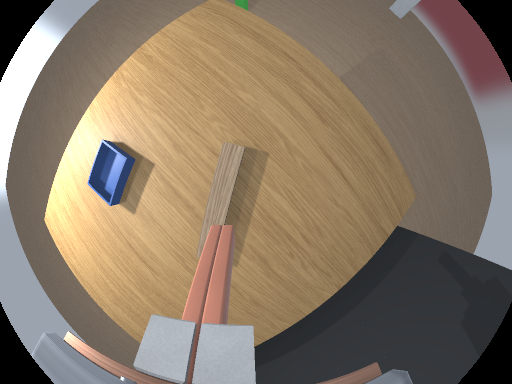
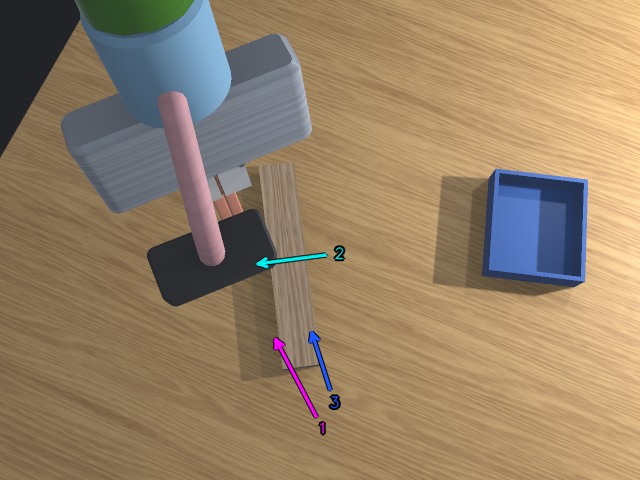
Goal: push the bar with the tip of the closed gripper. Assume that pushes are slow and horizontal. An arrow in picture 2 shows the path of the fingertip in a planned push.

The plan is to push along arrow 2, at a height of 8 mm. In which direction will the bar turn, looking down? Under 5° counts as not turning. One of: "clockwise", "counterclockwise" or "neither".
counterclockwise
